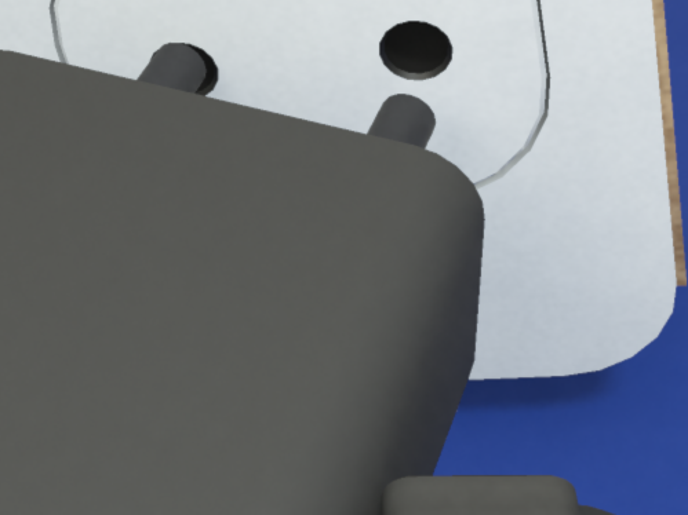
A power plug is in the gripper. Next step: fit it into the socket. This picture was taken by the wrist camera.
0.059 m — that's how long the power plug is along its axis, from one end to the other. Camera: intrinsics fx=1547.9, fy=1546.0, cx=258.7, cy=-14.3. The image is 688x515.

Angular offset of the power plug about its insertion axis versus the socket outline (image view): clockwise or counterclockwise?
clockwise
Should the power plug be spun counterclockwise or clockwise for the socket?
Counterclockwise
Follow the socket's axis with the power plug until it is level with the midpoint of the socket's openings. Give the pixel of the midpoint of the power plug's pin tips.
(298, 64)
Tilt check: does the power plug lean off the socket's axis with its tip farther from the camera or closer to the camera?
Closer
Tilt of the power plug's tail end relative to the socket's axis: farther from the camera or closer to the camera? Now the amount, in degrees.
Farther, 4 degrees
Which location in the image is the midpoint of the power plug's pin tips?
(294, 86)
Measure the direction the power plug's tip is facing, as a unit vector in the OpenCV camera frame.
[0.37, -0.54, 0.75]
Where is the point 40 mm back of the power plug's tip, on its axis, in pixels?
(52, 487)
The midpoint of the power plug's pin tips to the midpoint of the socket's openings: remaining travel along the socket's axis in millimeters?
2.9 mm
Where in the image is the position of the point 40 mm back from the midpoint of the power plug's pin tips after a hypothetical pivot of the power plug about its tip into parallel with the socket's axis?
(212, 506)
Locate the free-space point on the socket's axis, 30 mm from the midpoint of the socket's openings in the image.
(243, 336)
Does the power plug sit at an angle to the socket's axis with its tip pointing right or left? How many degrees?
Right, 14 degrees
